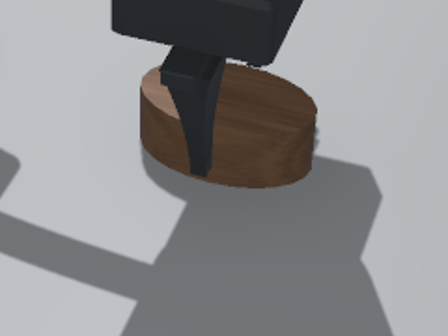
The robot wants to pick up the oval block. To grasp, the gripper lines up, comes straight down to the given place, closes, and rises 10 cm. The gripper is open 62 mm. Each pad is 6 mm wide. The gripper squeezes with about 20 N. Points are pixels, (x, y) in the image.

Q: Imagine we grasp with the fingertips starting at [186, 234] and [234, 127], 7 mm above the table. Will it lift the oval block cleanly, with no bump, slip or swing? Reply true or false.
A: false
